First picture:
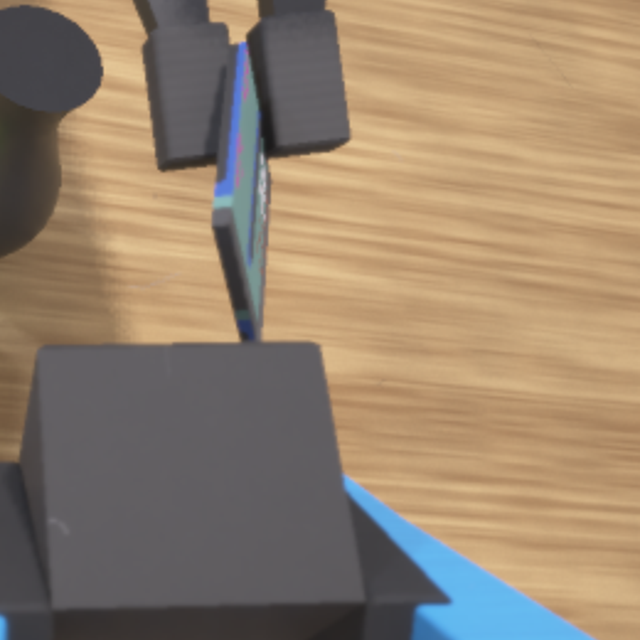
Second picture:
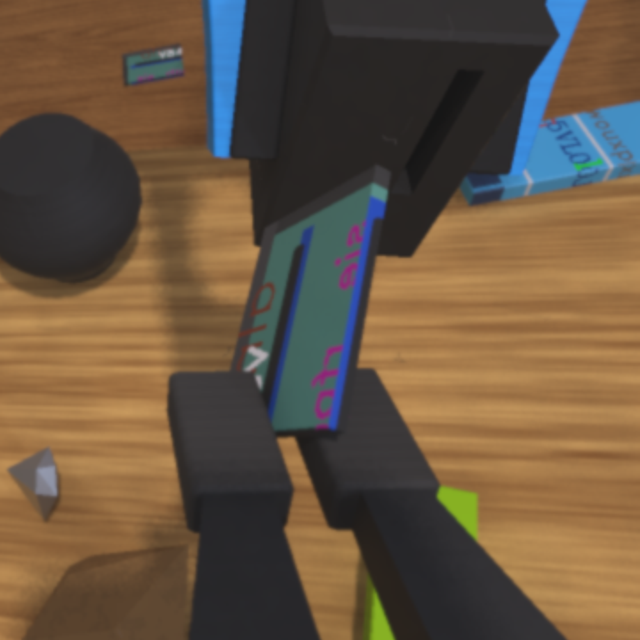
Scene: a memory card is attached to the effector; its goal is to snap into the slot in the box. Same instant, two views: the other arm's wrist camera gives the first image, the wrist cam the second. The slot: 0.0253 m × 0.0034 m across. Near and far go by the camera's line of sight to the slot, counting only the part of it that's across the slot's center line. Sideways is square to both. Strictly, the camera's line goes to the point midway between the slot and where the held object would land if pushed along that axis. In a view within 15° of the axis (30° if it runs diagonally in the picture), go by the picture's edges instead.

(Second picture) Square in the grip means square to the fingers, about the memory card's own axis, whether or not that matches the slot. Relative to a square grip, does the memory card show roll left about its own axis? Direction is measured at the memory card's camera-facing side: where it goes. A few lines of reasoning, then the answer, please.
Across its leading end, its midline runs from (314, 198) to (327, 205)
Square in the fingers, that would run from (313, 200) to (328, 204)
So it's rolled about 19° right
=> no
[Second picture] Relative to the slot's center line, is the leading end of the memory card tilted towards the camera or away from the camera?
towards
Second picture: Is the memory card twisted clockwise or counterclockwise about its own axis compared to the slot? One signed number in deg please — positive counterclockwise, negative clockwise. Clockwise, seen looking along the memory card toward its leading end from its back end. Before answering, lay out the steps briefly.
Across its leading end, its midline runs from (314, 198) to (327, 205)
Matched to the slot, that would run from (312, 200) to (328, 204)
So it's rolled about 22° clockwise
=> -22
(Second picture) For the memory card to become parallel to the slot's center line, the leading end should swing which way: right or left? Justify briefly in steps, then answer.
Leading end at (320, 202)
30 mm back along its center line: (274, 419)
If it were straight, that would be at (349, 417)
The difference has a component of 77.7 px left
At about 9.2 px/mm, that's 77.7 / 9.2 = 8.4 mm
Its back end leans asin(8.4 / 30) = 16° that way, so its leading end points right
=> left
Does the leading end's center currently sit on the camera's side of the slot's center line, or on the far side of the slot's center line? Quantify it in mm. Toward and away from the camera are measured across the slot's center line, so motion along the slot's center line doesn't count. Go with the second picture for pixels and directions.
camera's side, 8.0 mm
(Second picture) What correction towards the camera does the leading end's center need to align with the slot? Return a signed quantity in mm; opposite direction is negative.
-8.0
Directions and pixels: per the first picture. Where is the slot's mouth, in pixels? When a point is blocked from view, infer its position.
(99, 409)
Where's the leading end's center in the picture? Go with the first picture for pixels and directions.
(237, 295)
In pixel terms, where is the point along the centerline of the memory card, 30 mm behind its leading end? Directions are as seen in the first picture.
(250, 125)
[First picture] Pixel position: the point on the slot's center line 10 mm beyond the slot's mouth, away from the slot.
(92, 330)
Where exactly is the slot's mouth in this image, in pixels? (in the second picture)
(432, 138)
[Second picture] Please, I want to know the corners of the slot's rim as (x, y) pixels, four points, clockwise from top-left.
(458, 69), (485, 70), (412, 194), (390, 193)
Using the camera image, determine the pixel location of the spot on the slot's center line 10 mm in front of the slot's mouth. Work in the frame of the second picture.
(447, 192)
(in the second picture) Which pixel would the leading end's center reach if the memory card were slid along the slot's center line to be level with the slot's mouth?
(311, 127)
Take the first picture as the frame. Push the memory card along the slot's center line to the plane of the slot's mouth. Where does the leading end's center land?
(253, 404)
